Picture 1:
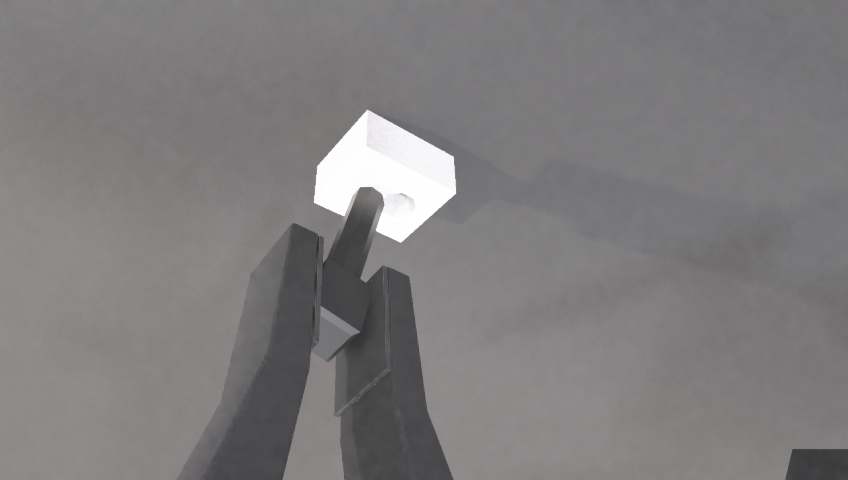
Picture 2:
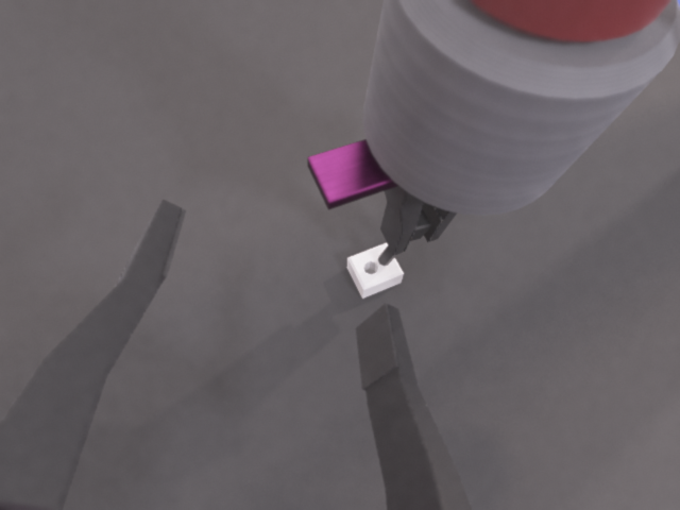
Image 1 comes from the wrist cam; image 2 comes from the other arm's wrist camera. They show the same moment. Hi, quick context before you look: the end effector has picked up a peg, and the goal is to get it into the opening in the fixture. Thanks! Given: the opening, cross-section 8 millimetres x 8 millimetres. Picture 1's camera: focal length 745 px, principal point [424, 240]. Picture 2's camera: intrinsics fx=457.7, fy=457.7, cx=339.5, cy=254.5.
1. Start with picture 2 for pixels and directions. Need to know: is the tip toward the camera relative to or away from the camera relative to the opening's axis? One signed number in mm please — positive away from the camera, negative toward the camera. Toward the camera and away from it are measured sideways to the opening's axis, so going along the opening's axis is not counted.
4.7

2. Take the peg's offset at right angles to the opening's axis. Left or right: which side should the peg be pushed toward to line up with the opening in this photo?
left

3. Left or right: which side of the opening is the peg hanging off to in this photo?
right

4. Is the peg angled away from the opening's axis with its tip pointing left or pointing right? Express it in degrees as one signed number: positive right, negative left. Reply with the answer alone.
-16.6

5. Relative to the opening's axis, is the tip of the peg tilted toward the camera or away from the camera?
toward

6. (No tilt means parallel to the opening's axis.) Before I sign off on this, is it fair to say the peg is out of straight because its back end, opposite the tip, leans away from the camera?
Yes
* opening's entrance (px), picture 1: [397, 206]
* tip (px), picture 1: [368, 199]
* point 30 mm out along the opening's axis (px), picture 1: [397, 313]
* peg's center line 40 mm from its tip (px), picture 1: [326, 315]
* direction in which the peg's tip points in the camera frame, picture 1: [0.13, -0.57, 0.81]
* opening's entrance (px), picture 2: [370, 267]
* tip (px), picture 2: [383, 260]
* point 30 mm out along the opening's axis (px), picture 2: [374, 241]
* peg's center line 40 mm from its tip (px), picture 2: [414, 223]
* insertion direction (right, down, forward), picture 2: [-0.01, 0.47, 0.88]
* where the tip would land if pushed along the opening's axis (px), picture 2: [383, 262]
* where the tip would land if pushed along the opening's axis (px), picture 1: [368, 193]

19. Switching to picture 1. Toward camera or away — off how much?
4.1 mm toward the camera.

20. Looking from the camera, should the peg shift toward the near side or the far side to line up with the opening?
Far side
